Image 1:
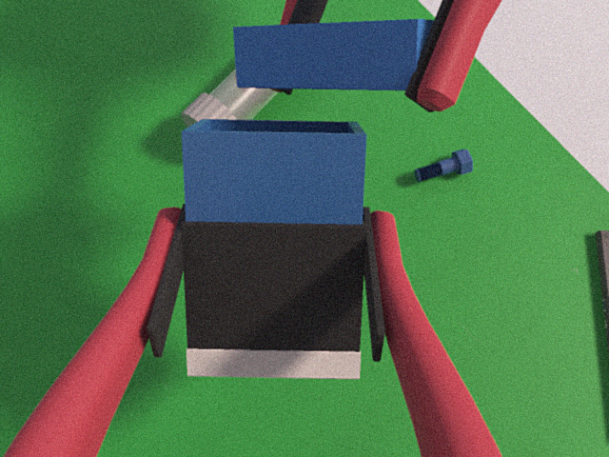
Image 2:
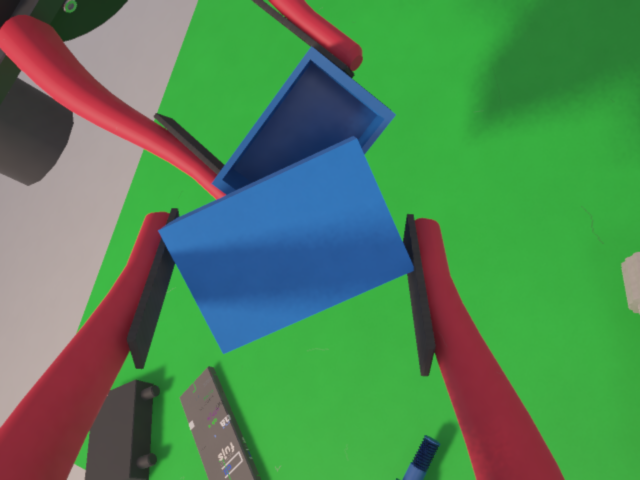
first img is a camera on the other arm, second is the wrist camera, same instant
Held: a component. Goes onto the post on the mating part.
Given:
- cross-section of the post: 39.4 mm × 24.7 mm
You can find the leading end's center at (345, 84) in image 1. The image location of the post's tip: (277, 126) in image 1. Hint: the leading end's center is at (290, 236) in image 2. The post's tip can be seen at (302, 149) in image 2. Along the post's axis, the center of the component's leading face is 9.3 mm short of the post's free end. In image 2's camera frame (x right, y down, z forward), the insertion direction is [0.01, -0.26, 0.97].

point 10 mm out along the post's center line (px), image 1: (277, 81)
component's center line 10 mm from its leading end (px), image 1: (345, 41)
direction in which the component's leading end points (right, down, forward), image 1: [0.03, 0.95, 0.32]
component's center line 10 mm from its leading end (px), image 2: (288, 246)
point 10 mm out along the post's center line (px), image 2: (300, 154)
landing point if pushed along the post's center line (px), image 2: (292, 227)
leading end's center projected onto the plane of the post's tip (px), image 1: (344, 122)

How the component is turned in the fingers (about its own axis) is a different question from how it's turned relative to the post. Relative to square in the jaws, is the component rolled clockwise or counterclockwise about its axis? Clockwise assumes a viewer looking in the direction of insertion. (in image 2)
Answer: counterclockwise

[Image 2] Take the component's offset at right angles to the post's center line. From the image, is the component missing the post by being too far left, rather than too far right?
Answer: Yes

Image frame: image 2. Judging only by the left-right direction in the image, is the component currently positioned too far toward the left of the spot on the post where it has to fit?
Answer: Yes

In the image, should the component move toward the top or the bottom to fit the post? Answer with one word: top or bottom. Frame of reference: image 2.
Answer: top

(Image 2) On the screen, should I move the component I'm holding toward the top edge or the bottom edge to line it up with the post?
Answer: top

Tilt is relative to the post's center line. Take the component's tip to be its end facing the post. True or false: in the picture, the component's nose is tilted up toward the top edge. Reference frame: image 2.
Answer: False

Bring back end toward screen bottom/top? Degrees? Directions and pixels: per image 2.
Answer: Toward screen bottom, 3°

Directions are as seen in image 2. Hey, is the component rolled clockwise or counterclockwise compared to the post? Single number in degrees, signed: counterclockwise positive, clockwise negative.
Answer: -28

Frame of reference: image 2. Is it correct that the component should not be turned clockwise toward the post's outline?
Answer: Yes

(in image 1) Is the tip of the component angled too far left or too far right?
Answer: Too far right

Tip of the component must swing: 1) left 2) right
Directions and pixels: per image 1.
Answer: 1

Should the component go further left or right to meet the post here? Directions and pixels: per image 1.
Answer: left

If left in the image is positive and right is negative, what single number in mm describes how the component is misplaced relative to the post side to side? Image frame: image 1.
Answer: -16.2 mm
